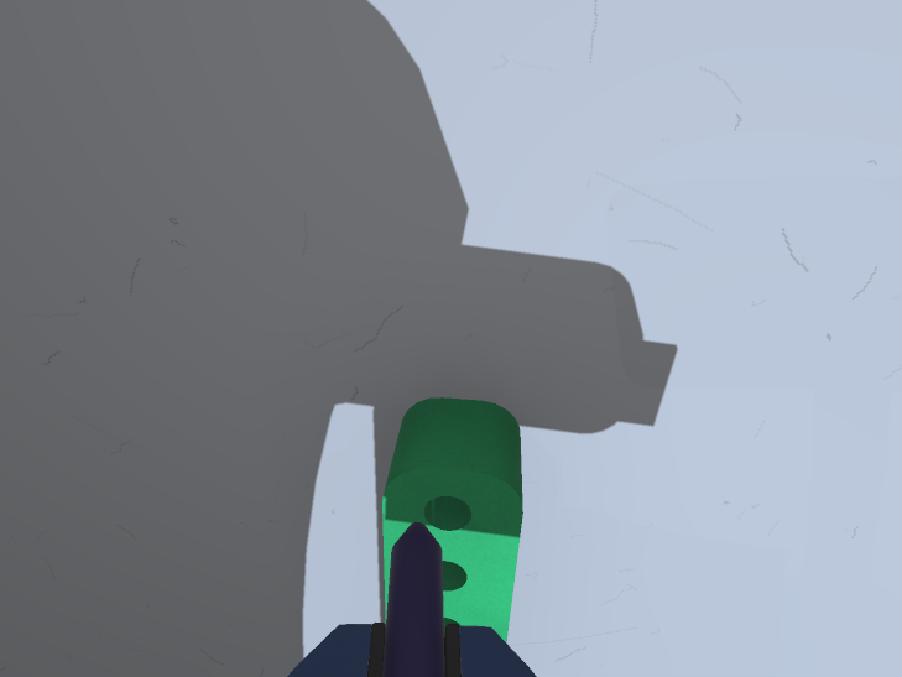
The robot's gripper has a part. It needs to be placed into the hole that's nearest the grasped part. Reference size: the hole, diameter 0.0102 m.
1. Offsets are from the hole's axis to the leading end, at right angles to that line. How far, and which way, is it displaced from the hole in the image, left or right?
5.8 mm left

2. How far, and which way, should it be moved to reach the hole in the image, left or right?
5.8 mm right

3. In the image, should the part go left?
No

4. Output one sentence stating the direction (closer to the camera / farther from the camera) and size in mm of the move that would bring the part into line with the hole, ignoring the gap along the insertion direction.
Move it 2.2 mm farther from the camera.

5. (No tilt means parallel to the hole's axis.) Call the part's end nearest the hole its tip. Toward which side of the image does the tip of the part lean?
Left

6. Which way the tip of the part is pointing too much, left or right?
It points too much to the left.

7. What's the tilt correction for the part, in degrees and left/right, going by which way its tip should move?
6° right
